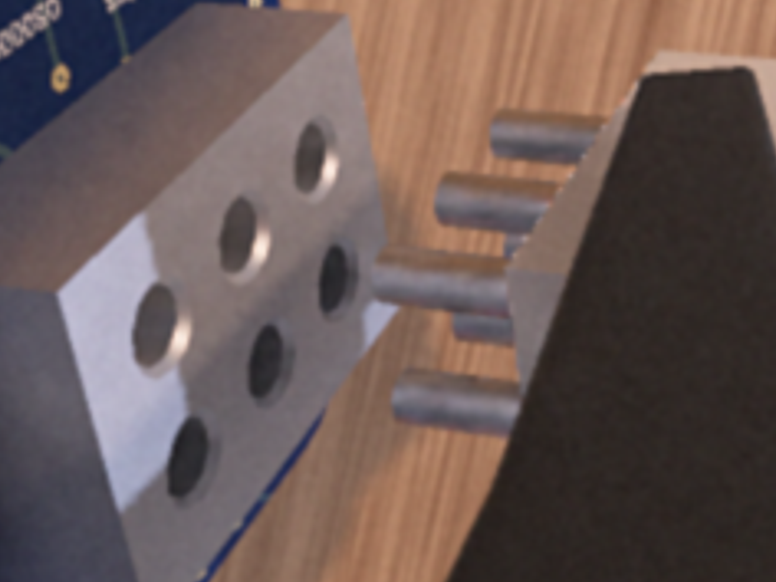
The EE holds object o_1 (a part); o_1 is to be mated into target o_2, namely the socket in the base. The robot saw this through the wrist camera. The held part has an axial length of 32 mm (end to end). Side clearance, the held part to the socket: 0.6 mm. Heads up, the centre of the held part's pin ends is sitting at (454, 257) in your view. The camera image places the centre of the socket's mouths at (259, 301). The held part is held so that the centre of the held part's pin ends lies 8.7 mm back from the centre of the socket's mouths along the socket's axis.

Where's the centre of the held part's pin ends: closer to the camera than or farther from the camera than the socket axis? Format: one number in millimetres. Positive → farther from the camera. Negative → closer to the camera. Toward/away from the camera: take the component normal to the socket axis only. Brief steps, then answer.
Leading end at (454, 257), socket at (259, 301)
Gap along the axis ≈ 8.7 mm
Pushed straight in, it lands at (363, 248)
Its miss has a component of 95.6 px farther from the camera
Scale that way ≈ 5.61 px/mm
Offset = 95.6 / 5.61 = 17.0 mm
Answer: 17.0
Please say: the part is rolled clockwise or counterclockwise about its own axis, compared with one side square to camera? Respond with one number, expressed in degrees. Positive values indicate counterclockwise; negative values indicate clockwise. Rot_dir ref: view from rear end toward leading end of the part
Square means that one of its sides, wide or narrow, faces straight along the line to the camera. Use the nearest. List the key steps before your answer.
Across its leading end, its midline runs from (443, 182) to (464, 329)
Square to the camera, that would run from (466, 171) to (442, 345)
So it's rolled about 35° counterclockwise
Answer: 35
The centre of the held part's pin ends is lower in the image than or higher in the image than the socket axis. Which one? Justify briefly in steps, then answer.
Leading end at (454, 257), socket at (259, 301)
Gap along the axis ≈ 8.7 mm
Pushed straight in, it lands at (363, 248)
Its miss has a component of 63.9 px up in the image
Scale that way ≈ 12.03 px/mm
Offset = 63.9 / 12.03 = 5.3 mm
Answer: Higher
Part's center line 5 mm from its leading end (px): (507, 263)
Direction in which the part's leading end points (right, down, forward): [-0.96, -0.08, 0.25]
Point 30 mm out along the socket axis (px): (618, 342)
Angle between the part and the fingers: 74°
